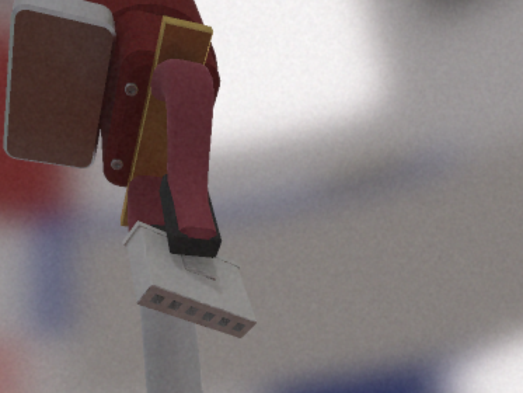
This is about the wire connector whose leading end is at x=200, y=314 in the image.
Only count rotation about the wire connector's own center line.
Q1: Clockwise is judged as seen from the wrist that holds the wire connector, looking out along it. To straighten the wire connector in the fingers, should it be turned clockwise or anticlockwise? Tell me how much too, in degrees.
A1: clockwise, 21°

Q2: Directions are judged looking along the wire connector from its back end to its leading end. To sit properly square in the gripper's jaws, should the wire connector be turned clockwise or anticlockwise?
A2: clockwise

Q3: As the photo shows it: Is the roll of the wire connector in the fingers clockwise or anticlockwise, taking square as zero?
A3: clockwise
